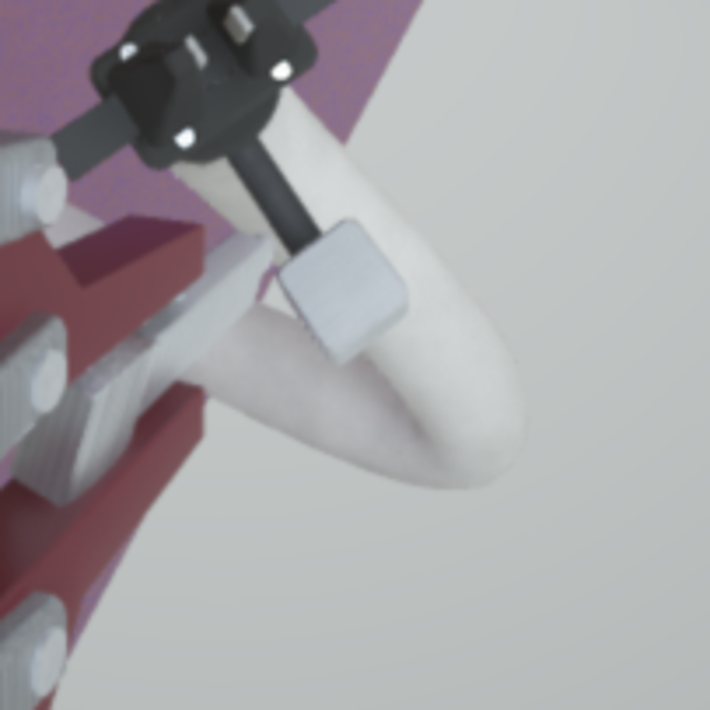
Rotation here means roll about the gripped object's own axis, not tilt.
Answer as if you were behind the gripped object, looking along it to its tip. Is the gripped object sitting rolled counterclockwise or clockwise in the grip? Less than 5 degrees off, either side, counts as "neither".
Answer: Clockwise
